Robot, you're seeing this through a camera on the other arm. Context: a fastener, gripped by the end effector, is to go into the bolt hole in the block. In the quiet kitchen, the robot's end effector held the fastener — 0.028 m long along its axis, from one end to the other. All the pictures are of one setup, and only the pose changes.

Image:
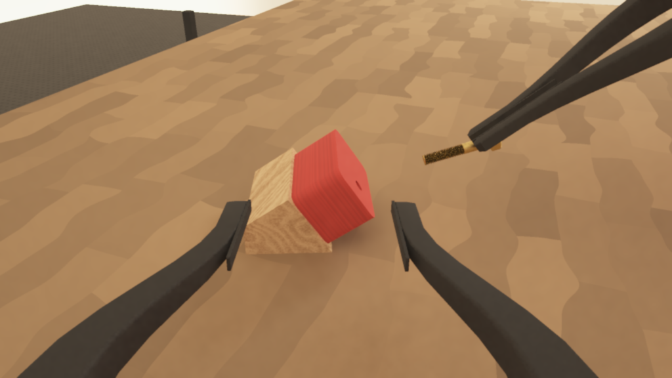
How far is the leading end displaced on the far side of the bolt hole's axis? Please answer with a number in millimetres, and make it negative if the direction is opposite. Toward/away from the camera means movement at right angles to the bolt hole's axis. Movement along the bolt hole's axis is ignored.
1.6
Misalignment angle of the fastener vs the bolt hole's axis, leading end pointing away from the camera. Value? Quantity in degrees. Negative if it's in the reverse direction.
-11
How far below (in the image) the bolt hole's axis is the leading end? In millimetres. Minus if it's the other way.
4.1
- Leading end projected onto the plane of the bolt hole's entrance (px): (365, 194)
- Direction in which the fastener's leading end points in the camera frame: [-0.96, 0.28, 0.05]

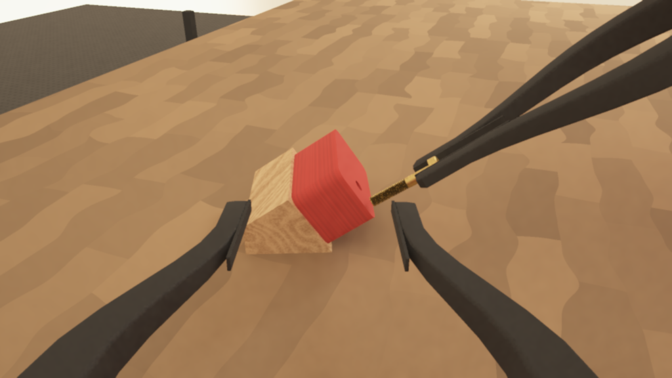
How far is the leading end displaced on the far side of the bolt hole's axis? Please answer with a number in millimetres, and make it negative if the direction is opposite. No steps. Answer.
-4.9
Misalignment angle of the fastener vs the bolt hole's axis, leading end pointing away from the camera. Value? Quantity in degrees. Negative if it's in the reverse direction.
5
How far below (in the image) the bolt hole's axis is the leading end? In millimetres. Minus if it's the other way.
7.6
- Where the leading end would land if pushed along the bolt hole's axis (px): (366, 204)
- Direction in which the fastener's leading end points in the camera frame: [-0.83, 0.46, 0.32]

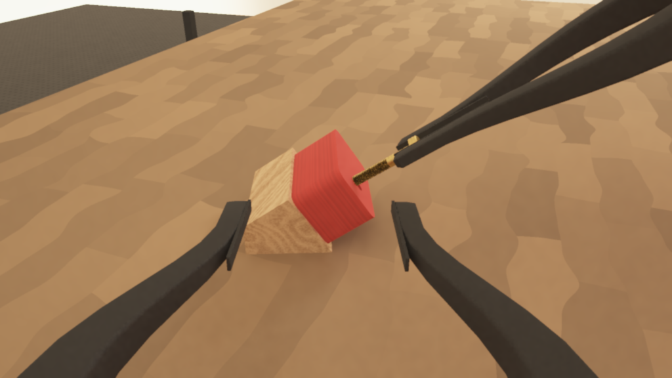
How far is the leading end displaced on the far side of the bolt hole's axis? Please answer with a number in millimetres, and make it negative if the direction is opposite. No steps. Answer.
-4.0
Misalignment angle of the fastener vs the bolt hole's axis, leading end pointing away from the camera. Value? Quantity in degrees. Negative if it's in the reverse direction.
8
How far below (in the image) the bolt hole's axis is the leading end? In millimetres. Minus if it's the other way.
-2.1
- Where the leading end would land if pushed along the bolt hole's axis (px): (353, 181)
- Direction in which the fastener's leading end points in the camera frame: [-0.81, 0.45, 0.37]

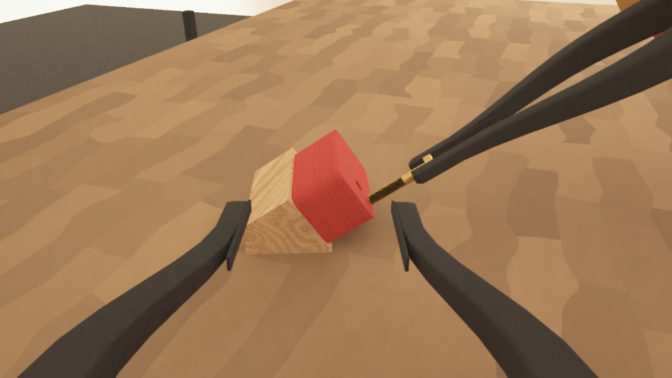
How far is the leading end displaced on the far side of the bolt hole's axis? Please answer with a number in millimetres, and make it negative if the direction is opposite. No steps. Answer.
0.4
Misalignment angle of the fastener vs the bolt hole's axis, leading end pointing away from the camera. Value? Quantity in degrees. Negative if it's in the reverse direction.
-3
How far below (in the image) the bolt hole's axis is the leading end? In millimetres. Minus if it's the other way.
6.8
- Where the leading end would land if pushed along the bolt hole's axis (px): (368, 201)
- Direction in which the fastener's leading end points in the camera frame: [-0.84, 0.50, 0.20]

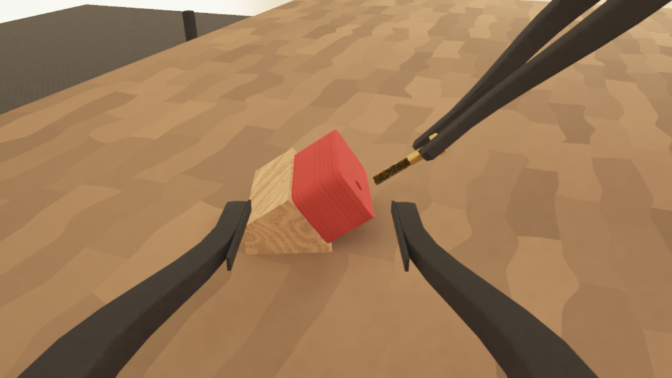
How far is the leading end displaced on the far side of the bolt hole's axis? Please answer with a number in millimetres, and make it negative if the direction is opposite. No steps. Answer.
-3.4
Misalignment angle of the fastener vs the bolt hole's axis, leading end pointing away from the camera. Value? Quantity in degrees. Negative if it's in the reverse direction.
-1
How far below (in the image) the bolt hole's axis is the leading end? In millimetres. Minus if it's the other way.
1.5
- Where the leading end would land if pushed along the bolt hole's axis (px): (359, 190)
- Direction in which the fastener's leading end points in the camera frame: [-0.84, 0.49, 0.23]

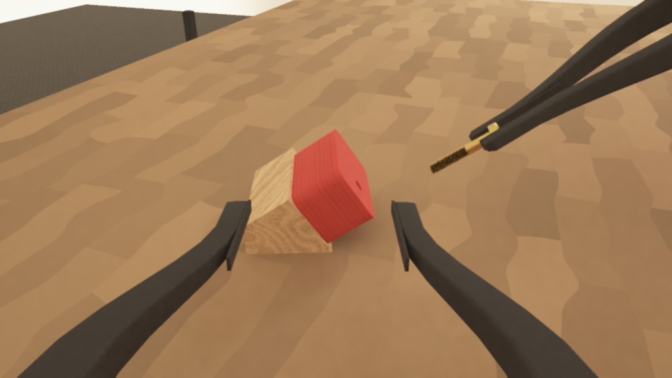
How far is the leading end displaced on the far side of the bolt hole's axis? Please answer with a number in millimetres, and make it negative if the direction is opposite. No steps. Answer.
3.5
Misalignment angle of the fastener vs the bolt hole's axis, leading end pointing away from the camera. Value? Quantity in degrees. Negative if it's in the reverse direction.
9
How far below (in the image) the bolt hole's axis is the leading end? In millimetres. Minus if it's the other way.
8.4
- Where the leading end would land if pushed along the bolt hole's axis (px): (371, 204)
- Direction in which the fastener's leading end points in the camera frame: [-0.80, 0.46, 0.39]

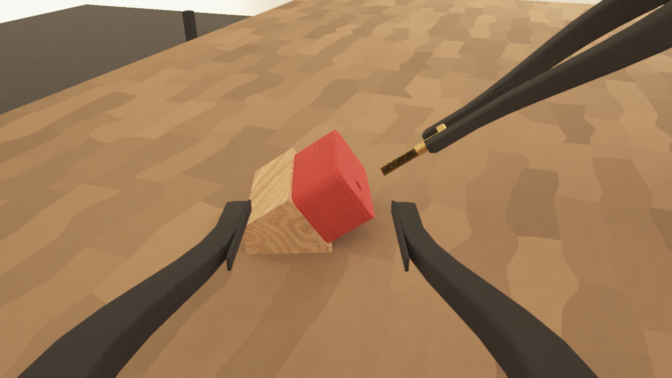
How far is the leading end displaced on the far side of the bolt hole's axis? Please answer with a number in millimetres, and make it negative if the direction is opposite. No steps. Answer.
0.0
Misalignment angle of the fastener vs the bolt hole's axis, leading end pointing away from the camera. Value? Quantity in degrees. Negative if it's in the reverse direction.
0
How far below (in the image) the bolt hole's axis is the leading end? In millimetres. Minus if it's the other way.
0.0
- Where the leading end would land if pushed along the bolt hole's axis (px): (358, 185)
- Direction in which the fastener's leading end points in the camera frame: [-0.83, 0.50, 0.24]

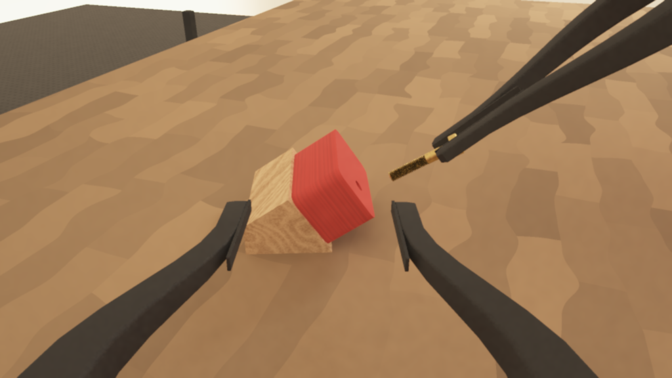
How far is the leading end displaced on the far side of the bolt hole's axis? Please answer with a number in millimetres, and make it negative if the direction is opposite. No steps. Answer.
0.6
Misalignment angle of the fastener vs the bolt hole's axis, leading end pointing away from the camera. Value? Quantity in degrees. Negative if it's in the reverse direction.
5
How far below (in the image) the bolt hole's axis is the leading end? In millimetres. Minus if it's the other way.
3.2
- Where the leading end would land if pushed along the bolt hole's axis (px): (363, 192)
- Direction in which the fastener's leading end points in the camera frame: [-0.84, 0.42, 0.33]
